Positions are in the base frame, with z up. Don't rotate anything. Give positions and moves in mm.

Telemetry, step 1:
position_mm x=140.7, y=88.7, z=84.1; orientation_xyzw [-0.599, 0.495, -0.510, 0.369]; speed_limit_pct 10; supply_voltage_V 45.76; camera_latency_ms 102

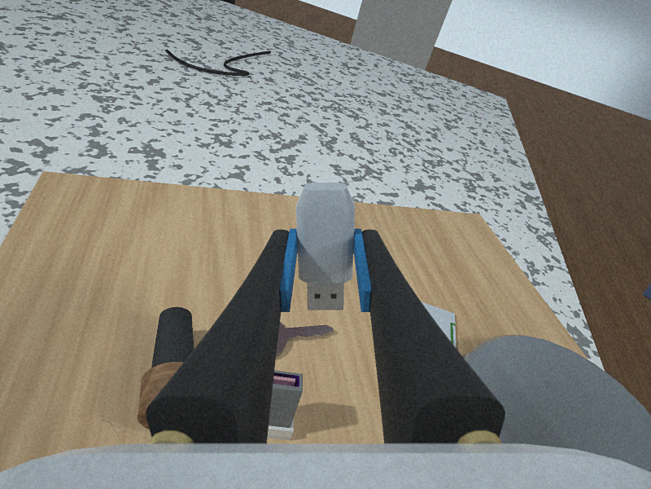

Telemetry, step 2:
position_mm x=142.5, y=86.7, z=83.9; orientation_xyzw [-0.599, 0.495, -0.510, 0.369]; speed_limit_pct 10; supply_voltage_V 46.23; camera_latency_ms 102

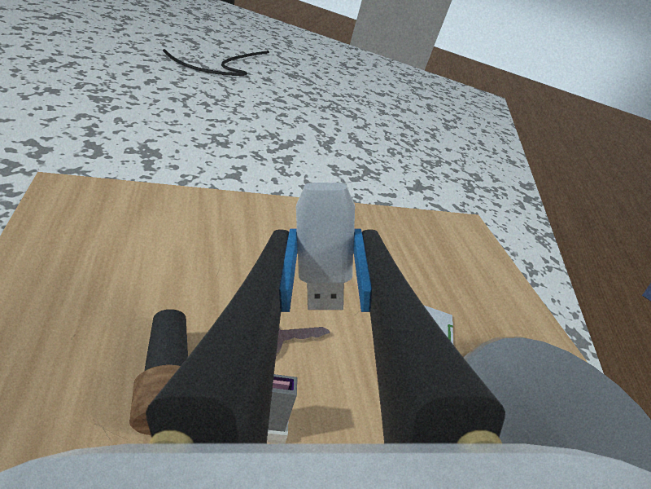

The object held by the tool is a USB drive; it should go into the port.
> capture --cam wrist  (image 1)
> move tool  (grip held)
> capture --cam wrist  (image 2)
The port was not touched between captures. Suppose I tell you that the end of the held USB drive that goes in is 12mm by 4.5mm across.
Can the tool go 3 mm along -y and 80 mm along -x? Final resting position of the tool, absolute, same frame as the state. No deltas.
x=62.5, y=83.7, z=83.9
